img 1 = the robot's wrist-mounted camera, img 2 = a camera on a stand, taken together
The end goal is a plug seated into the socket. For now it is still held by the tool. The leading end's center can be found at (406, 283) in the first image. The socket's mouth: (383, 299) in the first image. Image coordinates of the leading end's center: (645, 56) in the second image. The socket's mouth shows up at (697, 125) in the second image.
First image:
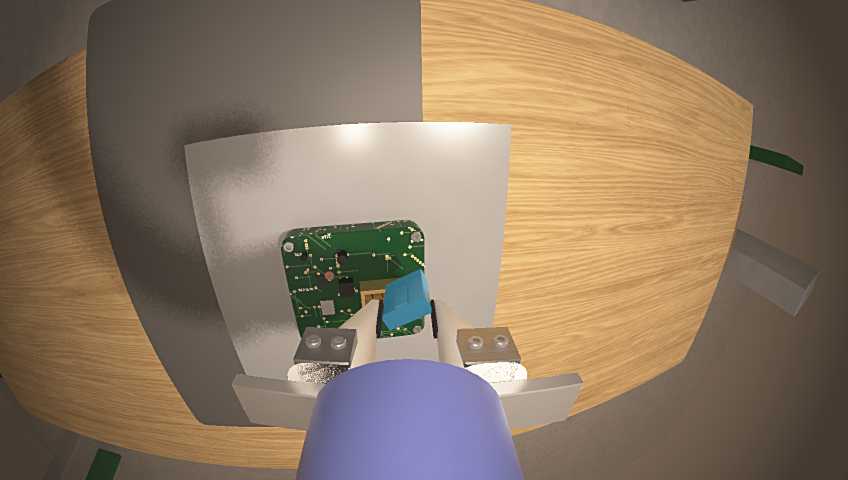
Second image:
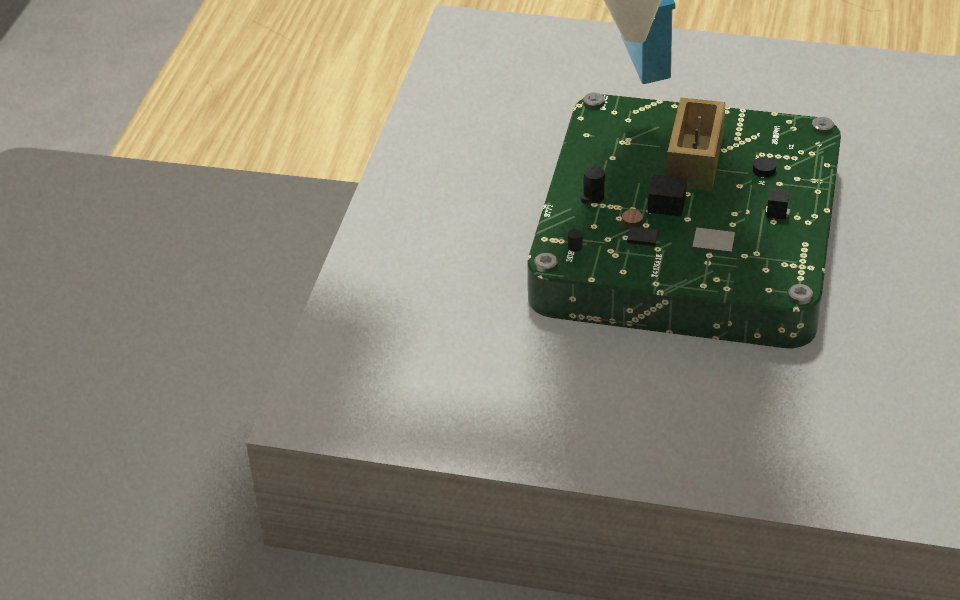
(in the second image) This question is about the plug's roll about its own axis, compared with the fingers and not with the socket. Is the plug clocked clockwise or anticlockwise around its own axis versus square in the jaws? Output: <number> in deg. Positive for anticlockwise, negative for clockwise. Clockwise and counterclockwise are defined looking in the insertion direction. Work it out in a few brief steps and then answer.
Across its leading end, its midline runs from (631, 60) to (660, 53)
Square in the fingers, that would run from (630, 54) to (660, 58)
So it's rolled about 28° anticlockwise
Final answer: 28

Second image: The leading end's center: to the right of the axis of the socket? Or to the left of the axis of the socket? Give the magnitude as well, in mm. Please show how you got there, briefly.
Leading end at (645, 56), socket at (697, 125)
Gap along the axis ≈ 12.9 mm
Pushed straight in, it lands at (644, 94)
Its miss has a component of 54.6 px to the left
Scale that way ≈ 3.56 px/mm
Offset = 54.6 / 3.56 = 15.3 mm
Final answer: left, 15.3 mm

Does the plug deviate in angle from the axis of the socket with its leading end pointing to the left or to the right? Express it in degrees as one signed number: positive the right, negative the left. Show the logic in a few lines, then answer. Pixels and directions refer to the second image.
Leading end at (645, 56)
10 mm back along its center line: (645, 30)
If it were straight, that would be at (646, 26)
The difference has a component of 0.8 px to the left
At about 3.63 px/mm, that's 0.8 / 3.63 = 0.2 mm
Its back end leans asin(0.2 / 10) = 1° that way, so its leading end points to the right
Final answer: 1

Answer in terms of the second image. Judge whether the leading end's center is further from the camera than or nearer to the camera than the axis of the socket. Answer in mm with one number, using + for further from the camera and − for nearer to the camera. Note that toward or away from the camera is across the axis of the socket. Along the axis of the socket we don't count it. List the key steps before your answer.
The second image: leading end at (645, 56), socket at (697, 125)
The first image: leading end at (406, 283), socket at (383, 299)
Let g be the gap along the axis, d the offset away from the second image's camera, and s the offset to the right in the second image
s ≈ -15.3 mm
In the second image it looks 18.4 mm out along the axis: 0.8 g + 0.6 d + 0.01 s = 18.4
In the first image it looks 13.7 mm across the axis (right is positive): 1.0 d + 0.01 s = 13.7
Solving: g = 12.8 mm, d = 13.9 mm
Final answer: 13.9

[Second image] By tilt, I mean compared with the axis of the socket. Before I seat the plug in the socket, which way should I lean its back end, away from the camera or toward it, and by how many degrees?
Away from the camera, by 10 degrees.

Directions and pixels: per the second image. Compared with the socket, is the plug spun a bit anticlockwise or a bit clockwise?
anticlockwise

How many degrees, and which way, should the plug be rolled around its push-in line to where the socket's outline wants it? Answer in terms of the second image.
26° clockwise.
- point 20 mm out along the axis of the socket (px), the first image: (387, 319)
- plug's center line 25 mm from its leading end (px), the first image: (406, 309)
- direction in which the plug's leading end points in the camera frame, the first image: [-0.05, -0.37, 0.93]
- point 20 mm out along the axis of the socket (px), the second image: (701, 66)
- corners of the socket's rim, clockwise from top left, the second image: (686, 101), (717, 104), (708, 150), (676, 146)
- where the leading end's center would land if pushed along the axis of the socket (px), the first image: (402, 271)

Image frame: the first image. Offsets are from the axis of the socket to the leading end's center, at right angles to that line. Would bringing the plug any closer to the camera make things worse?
Yes
